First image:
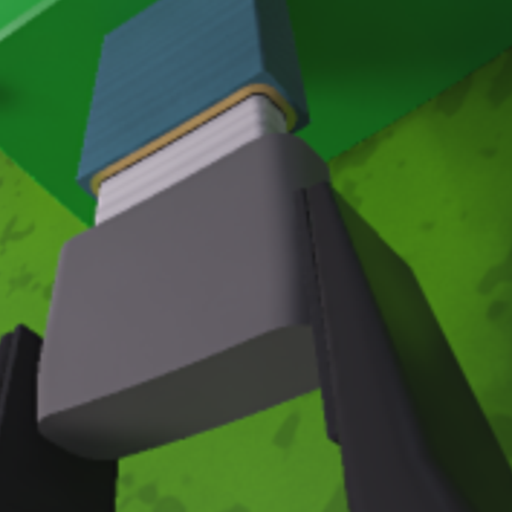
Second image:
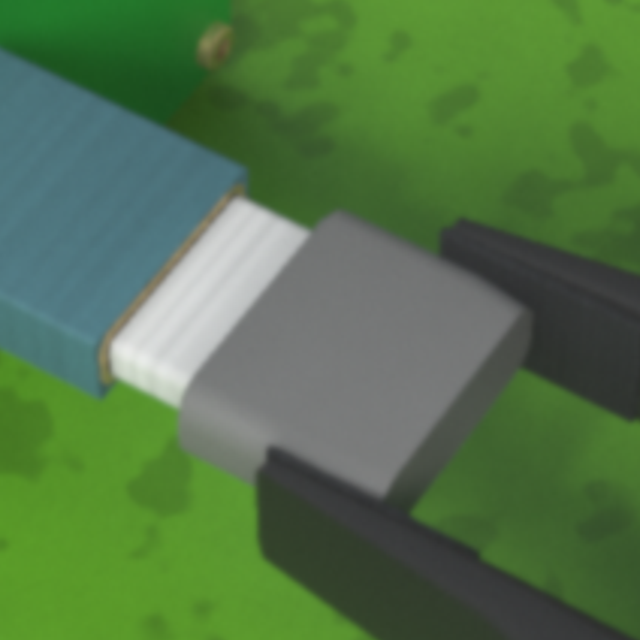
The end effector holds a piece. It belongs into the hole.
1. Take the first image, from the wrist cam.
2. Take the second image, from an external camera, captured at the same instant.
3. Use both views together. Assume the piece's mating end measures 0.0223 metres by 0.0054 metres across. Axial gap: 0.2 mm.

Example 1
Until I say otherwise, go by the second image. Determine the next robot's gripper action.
It's lined up and straight, so guide it straight in.
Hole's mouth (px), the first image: x=190, y=155
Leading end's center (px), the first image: x=190, y=156
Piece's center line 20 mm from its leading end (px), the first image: x=188, y=297
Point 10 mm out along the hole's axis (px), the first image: x=189, y=219
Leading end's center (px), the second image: x=175, y=283
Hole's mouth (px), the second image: x=174, y=283
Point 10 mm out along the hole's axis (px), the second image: x=262, y=327
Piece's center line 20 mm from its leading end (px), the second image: x=352, y=372
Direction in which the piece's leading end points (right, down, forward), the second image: [-0.86, -0.44, 0.28]
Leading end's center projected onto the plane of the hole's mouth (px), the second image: x=174, y=283
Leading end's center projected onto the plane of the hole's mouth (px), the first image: x=190, y=155
